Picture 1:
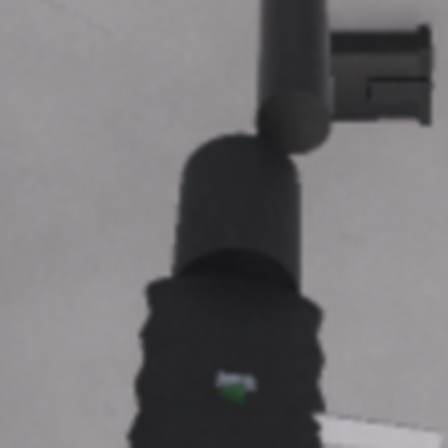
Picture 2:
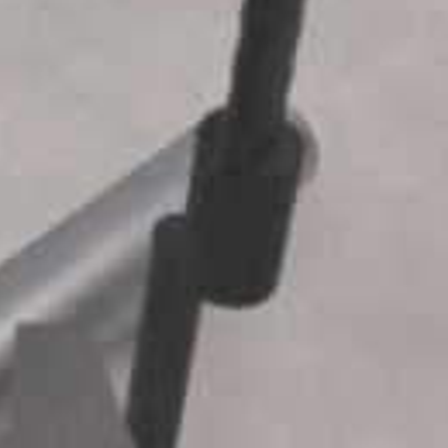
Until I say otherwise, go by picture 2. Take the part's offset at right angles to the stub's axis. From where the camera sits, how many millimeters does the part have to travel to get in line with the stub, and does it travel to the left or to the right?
5.9 mm, to the left
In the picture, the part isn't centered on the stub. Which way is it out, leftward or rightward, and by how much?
Rightward, 5.9 mm
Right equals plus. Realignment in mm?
-5.9 mm
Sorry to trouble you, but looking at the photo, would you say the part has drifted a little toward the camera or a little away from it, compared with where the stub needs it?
toward
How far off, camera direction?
5.8 mm too close to the camera.
